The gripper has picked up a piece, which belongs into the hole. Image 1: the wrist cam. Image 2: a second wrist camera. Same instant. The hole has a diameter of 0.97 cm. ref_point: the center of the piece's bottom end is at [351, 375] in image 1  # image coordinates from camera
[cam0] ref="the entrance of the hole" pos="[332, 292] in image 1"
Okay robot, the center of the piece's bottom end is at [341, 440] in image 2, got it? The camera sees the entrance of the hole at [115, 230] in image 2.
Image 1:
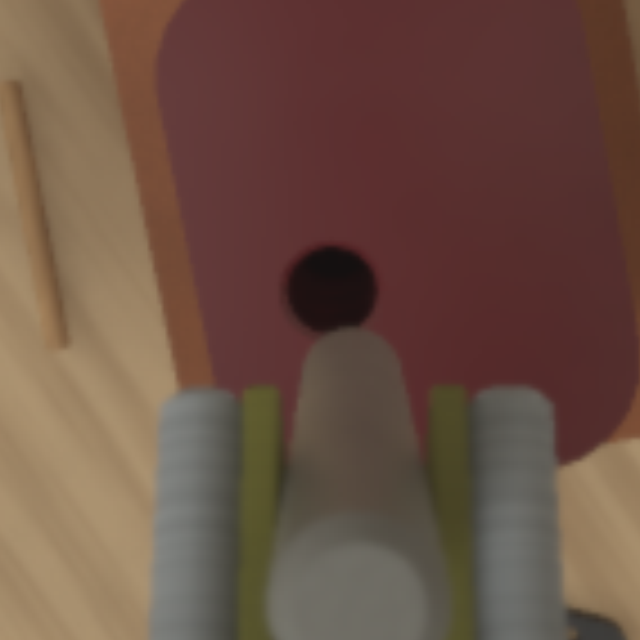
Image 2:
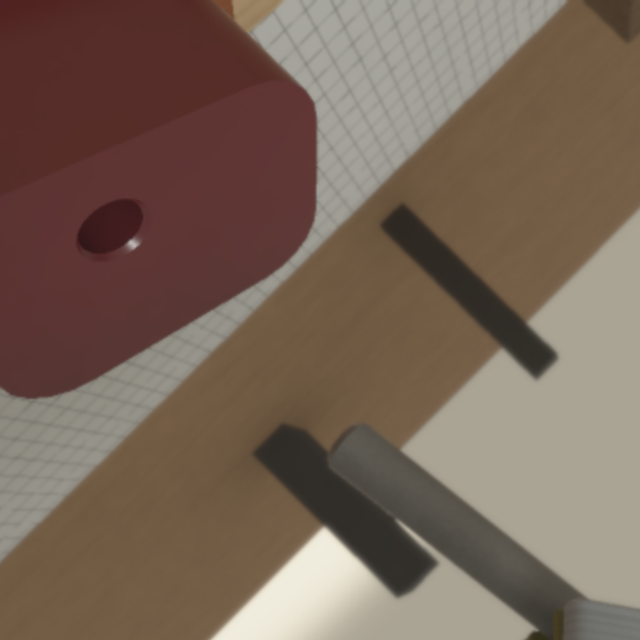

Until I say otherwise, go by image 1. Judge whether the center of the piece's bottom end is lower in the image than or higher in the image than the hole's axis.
higher
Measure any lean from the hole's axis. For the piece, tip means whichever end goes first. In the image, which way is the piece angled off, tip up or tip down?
Tip down
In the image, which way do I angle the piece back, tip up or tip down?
Tip up
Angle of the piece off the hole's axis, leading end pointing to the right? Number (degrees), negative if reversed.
0
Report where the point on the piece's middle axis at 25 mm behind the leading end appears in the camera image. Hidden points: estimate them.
[353, 423]
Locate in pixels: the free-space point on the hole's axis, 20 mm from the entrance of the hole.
[330, 339]
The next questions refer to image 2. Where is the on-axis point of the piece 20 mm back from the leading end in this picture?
[451, 526]
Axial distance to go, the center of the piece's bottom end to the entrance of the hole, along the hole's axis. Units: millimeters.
43 mm
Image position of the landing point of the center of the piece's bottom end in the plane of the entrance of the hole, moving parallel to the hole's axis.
[135, 234]
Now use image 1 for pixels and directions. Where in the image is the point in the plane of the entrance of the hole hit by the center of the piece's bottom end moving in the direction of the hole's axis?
[351, 265]
